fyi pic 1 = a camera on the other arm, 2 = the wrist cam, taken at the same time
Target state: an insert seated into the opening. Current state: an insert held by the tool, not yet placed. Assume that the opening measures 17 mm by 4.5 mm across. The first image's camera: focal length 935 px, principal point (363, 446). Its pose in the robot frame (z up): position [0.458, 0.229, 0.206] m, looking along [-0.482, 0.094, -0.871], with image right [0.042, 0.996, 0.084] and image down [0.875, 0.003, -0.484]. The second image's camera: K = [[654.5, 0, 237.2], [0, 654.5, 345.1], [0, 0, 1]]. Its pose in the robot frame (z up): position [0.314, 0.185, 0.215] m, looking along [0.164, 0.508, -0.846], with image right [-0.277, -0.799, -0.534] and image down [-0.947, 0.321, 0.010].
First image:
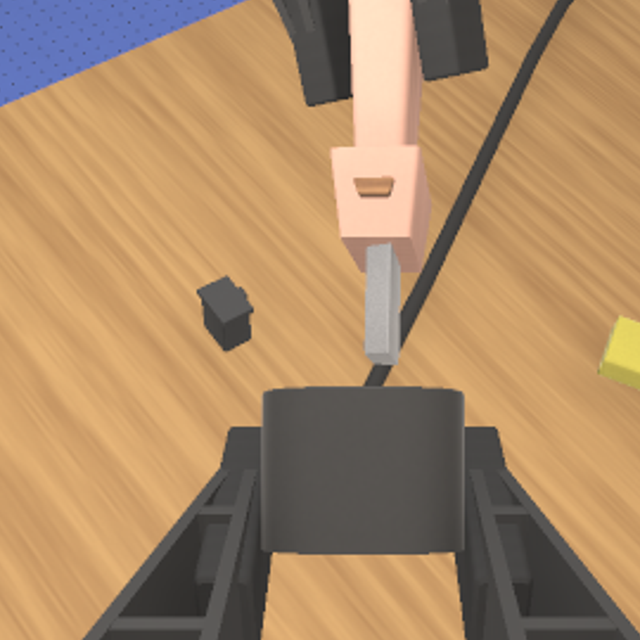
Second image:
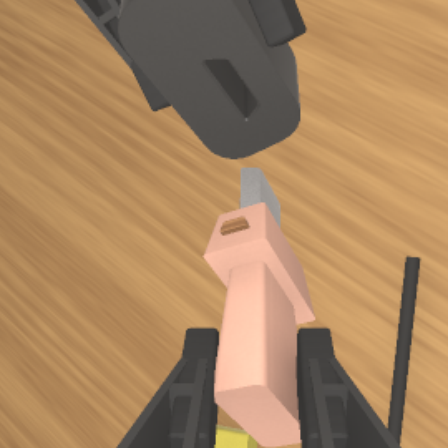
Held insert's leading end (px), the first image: (381, 359)
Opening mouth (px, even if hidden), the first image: (347, 405)
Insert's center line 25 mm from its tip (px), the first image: (385, 206)
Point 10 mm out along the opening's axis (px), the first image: (347, 333)
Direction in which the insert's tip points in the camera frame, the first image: [-0.02, 1.00, -0.04]
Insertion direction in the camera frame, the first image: [0.00, 1.00, -0.04]
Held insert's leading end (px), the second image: (262, 188)
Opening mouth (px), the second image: (234, 88)
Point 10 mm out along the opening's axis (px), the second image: (234, 119)
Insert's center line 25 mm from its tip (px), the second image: (263, 273)
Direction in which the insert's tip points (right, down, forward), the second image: [0.01, -0.86, 0.52]
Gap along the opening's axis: 9.2 mm
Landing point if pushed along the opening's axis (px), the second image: (261, 161)
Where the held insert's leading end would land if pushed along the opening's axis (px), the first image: (381, 415)

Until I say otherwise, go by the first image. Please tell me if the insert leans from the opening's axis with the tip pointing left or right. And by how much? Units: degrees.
1° left

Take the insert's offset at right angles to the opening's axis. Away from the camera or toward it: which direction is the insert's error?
Away from the camera.

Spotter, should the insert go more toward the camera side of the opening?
Yes

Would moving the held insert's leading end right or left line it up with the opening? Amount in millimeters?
5.1 mm left

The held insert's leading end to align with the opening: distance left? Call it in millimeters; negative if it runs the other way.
5.1

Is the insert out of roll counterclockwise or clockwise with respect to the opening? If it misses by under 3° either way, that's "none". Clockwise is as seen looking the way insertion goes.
Clockwise
